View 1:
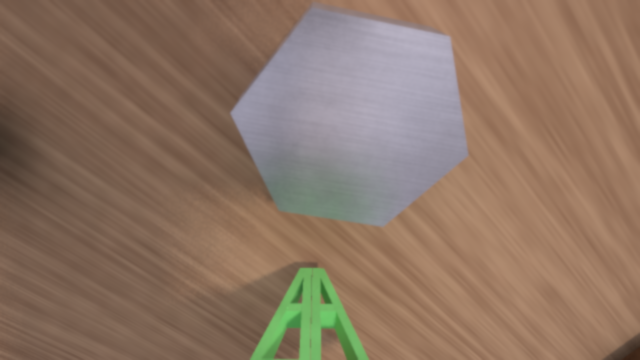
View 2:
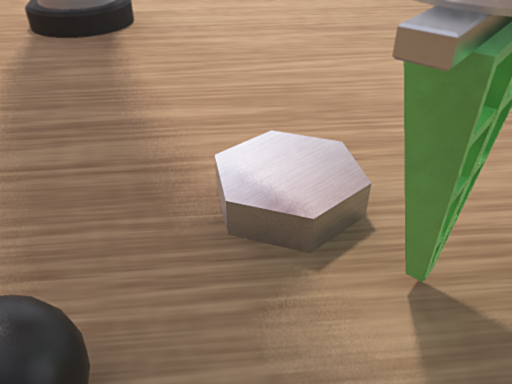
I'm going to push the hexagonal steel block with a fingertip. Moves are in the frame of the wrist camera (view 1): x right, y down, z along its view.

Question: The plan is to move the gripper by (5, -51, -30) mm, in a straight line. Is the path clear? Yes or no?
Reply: No
